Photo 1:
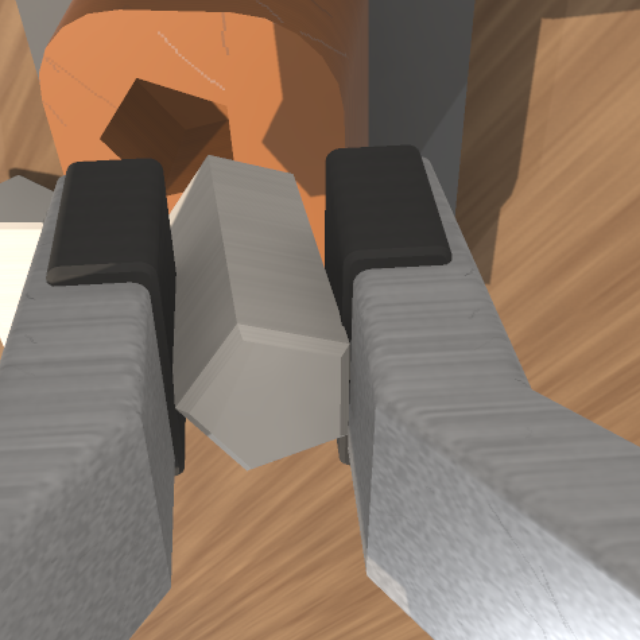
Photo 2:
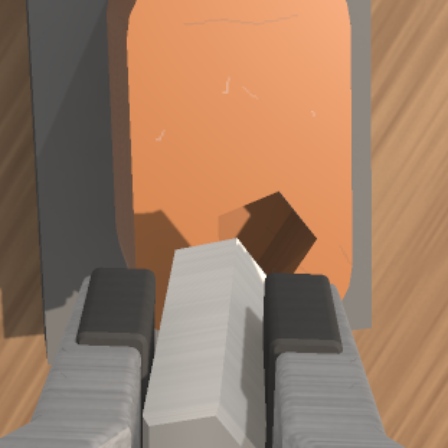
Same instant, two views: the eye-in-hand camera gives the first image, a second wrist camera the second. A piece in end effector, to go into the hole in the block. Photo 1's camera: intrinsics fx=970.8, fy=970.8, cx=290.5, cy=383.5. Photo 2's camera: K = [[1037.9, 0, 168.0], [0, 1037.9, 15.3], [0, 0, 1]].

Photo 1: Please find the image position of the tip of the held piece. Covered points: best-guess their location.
(235, 214)
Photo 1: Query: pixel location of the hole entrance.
(172, 141)
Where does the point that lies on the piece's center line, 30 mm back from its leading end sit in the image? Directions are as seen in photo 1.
(266, 372)
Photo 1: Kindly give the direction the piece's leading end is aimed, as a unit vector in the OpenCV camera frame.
[-0.14, -0.59, 0.80]
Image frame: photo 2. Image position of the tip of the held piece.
(219, 276)
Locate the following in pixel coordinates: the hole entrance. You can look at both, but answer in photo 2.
(263, 243)
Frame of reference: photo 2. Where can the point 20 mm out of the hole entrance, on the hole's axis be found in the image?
(299, 294)
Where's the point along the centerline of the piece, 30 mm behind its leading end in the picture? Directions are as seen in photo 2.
(199, 428)
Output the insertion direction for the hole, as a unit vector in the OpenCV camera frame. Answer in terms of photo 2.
[-0.17, -0.14, 0.98]
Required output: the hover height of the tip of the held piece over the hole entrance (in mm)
12 mm
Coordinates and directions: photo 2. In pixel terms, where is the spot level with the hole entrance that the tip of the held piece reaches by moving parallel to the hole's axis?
(202, 247)
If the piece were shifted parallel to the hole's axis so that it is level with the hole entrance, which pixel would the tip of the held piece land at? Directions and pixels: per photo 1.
(253, 148)
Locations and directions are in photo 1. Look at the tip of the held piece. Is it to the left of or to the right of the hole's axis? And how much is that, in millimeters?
Right, 9 mm
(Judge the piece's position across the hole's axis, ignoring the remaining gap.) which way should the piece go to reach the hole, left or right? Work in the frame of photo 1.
left
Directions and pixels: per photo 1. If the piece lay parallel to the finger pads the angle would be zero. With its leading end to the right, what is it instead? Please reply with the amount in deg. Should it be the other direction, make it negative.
-4
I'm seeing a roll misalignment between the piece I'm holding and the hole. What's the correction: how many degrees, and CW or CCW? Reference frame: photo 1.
2° CCW
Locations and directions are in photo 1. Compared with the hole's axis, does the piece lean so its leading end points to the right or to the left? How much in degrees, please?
Left, 11°
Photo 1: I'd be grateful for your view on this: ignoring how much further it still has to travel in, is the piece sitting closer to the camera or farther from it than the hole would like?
closer
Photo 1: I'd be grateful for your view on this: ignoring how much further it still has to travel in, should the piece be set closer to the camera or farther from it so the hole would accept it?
farther
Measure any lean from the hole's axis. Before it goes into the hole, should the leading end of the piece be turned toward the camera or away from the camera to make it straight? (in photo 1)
toward
